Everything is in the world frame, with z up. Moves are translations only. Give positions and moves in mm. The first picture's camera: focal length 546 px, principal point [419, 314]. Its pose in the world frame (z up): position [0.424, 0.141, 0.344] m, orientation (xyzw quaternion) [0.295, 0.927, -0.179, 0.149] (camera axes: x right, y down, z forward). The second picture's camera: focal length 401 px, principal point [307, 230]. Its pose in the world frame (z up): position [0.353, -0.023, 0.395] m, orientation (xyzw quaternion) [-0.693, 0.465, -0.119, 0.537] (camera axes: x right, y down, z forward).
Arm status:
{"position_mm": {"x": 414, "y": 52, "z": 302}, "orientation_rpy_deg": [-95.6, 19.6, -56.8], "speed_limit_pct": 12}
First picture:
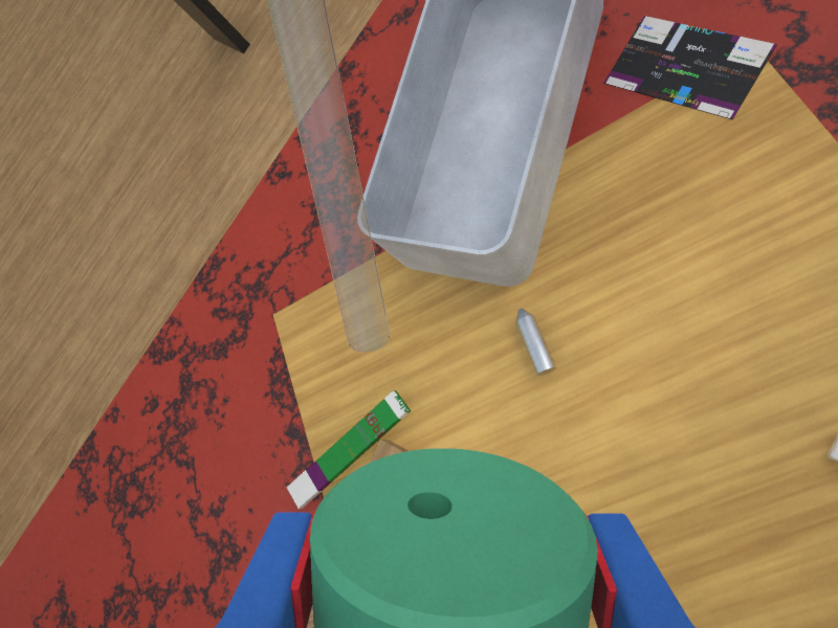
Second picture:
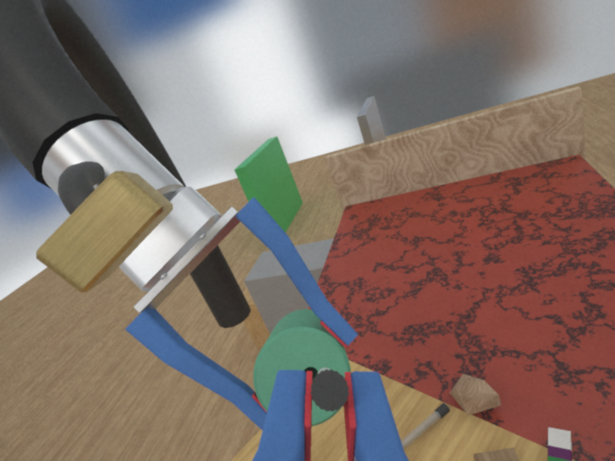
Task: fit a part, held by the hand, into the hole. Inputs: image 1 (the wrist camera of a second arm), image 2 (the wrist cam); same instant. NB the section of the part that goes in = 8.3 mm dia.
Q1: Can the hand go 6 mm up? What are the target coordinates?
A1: {"x": 414, "y": 52, "z": 308}
